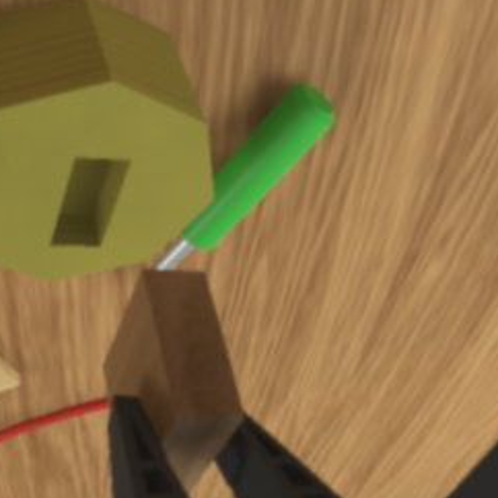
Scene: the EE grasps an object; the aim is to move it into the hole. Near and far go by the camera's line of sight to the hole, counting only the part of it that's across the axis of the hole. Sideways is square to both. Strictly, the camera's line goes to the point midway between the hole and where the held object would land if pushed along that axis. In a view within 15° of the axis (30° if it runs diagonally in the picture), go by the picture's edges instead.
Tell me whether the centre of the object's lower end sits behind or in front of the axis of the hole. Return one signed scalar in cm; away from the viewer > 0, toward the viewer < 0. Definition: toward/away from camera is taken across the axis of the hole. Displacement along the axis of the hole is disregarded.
-1.45
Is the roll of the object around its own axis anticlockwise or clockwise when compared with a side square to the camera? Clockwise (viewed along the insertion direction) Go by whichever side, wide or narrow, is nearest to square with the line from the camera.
clockwise
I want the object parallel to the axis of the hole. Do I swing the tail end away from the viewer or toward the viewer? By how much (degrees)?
away, 4°
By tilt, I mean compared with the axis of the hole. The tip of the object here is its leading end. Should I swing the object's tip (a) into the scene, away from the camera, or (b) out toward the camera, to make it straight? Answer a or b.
b
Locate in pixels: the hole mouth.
(88, 204)
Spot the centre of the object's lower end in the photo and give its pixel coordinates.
(150, 320)
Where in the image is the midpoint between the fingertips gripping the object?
(166, 410)
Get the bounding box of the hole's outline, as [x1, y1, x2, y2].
[49, 157, 131, 246]
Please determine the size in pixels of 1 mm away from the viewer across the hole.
2.8
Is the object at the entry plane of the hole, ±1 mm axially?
no
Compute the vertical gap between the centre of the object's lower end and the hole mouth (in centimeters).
4.29 cm
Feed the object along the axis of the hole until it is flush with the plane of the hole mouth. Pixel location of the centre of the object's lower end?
(110, 155)
